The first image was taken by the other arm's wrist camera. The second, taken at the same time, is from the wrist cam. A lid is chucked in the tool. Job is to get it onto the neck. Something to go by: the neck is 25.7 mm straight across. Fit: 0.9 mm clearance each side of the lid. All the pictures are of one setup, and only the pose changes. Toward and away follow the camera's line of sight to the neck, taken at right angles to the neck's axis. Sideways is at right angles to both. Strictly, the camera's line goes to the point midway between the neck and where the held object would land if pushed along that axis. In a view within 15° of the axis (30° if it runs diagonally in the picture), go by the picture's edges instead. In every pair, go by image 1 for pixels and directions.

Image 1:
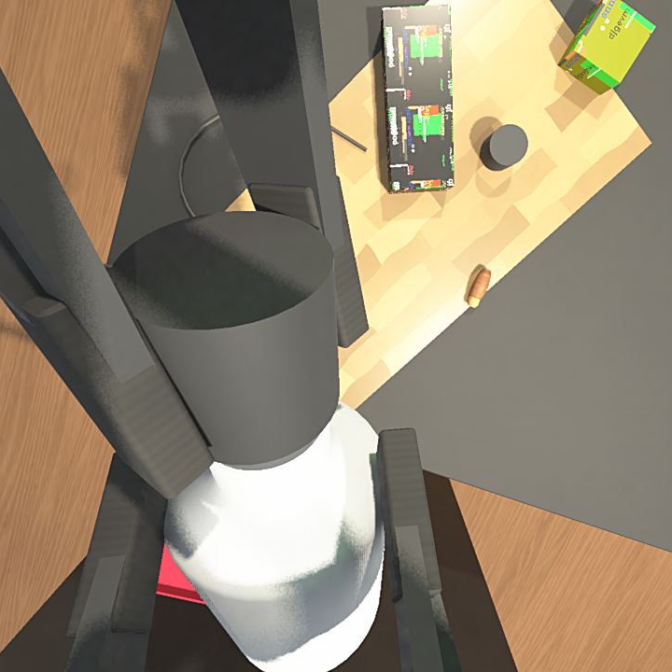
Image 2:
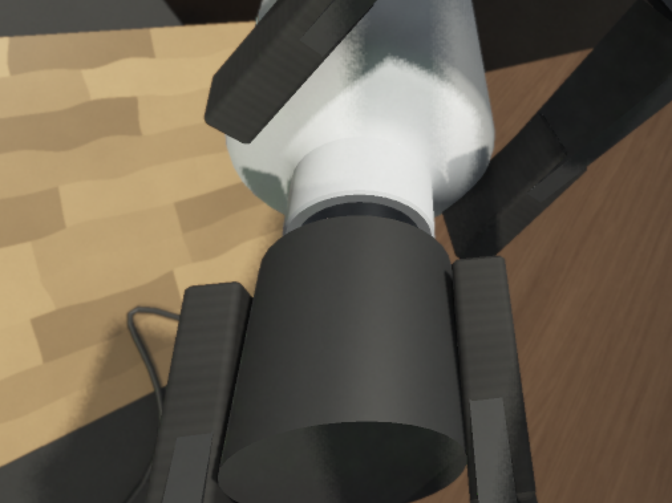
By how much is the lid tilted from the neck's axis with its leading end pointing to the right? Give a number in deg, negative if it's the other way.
0
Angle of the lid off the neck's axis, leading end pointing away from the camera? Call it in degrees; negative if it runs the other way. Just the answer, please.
0
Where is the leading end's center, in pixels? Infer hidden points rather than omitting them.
(259, 394)

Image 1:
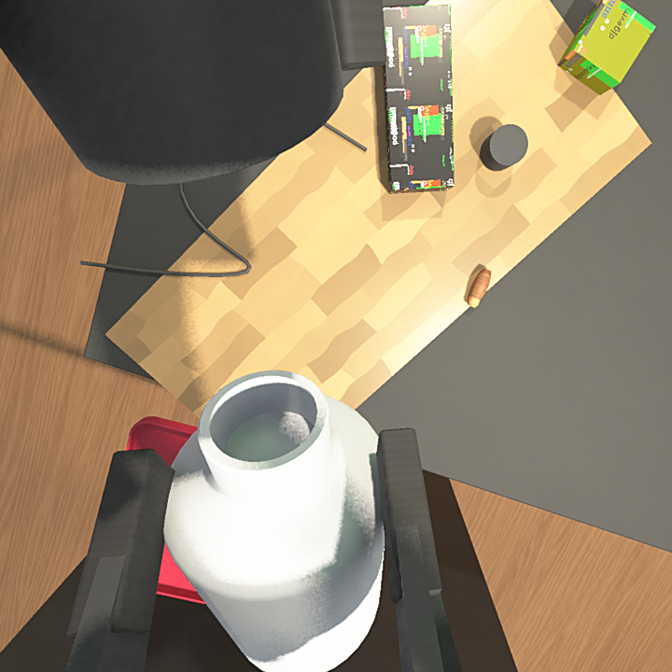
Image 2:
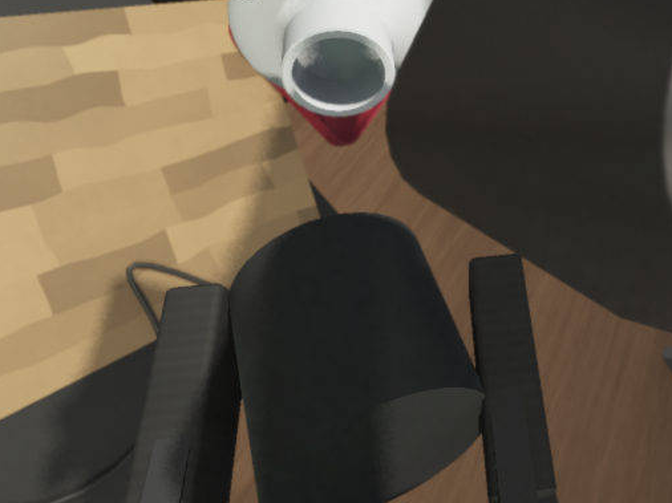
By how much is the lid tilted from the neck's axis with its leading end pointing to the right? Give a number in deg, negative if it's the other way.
11
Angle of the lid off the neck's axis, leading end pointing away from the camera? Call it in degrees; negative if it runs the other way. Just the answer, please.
6
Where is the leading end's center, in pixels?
(214, 110)

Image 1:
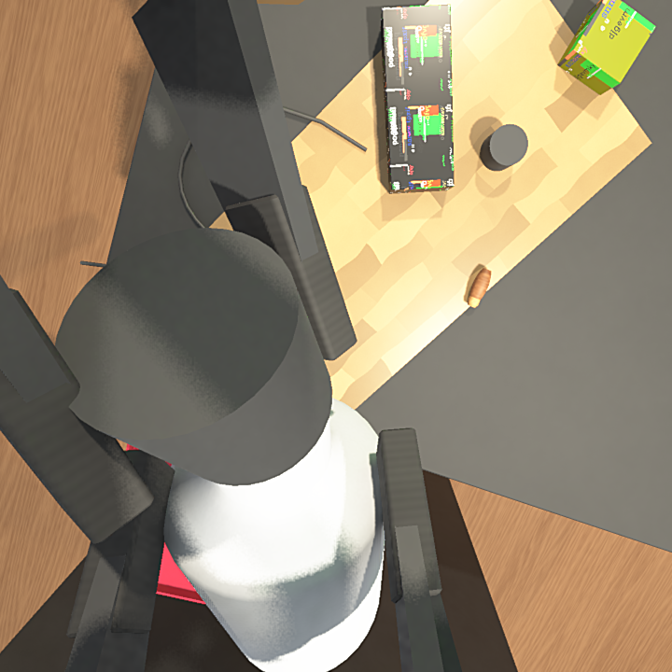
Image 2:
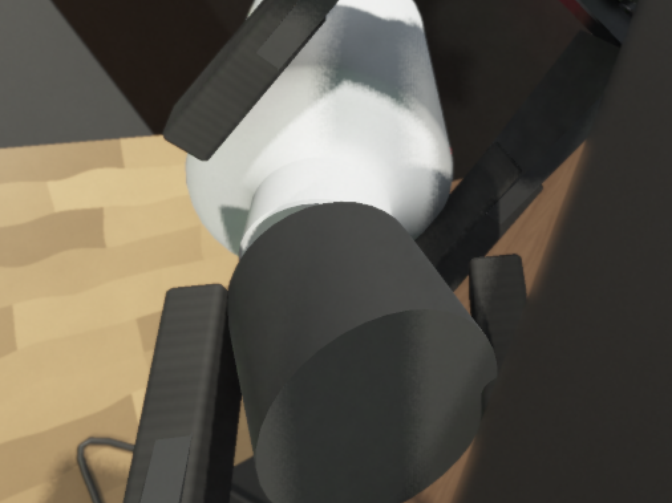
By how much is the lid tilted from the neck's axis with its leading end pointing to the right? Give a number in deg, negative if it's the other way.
11
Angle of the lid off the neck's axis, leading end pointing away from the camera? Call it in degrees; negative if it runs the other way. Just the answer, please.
16
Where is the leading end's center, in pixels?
(251, 401)
